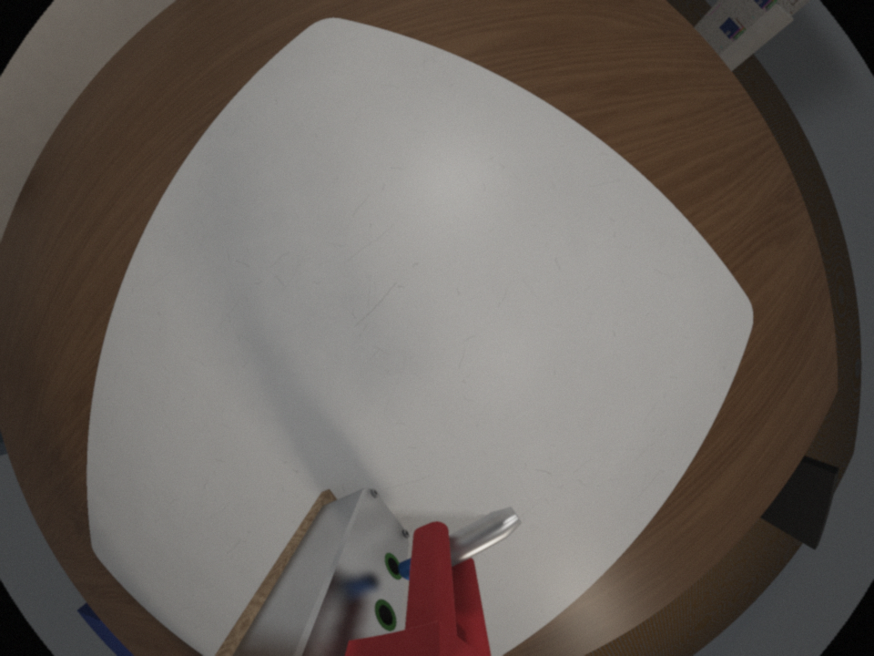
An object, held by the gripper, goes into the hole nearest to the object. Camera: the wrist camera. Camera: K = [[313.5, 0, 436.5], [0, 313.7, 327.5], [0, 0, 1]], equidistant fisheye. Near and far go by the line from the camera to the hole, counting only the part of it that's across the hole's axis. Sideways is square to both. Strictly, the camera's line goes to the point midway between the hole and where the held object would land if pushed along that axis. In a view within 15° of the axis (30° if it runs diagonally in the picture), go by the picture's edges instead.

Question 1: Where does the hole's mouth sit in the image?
(393, 566)

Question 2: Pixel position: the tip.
(402, 572)

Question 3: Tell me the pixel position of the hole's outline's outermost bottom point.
(397, 575)

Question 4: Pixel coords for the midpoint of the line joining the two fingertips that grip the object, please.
(444, 547)

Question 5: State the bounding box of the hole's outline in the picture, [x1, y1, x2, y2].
[387, 557, 399, 575]

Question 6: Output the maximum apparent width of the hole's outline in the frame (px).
19 px

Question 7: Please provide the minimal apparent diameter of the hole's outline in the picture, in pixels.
9 px

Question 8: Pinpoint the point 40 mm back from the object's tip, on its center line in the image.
(494, 527)

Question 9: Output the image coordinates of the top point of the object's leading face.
(399, 565)

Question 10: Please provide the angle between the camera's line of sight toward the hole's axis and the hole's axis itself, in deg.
63.4 deg

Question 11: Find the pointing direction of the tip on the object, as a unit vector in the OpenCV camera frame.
[-0.84, 0.53, -0.05]

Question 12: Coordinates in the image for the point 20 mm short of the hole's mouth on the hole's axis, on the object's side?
(435, 550)

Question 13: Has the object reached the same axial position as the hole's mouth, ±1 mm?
No

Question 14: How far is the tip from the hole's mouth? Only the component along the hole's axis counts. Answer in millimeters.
6.3 mm

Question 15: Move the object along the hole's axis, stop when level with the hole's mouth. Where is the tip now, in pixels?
(388, 576)

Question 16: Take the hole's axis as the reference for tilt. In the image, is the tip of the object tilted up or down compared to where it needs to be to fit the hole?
down

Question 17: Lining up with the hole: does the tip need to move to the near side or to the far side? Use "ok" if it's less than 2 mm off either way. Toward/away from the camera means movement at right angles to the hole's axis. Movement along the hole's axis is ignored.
Far side

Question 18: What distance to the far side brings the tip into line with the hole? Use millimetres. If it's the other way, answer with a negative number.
7.7
